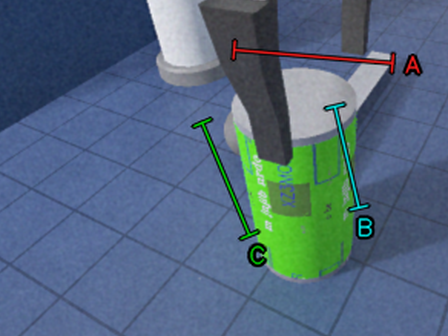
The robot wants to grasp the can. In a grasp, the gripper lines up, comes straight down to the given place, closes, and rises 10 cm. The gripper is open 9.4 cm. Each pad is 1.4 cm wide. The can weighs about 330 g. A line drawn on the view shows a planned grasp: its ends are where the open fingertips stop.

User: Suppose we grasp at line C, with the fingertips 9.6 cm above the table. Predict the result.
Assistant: The fingers miss it, and close on air.
